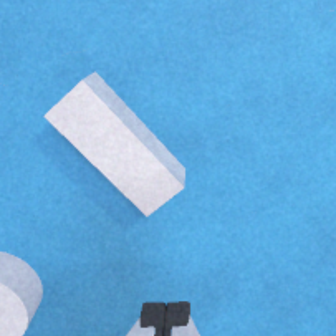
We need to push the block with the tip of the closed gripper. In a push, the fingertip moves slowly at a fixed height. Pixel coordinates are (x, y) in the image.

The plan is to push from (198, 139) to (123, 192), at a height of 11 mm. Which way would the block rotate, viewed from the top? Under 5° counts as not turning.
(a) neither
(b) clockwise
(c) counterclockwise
b
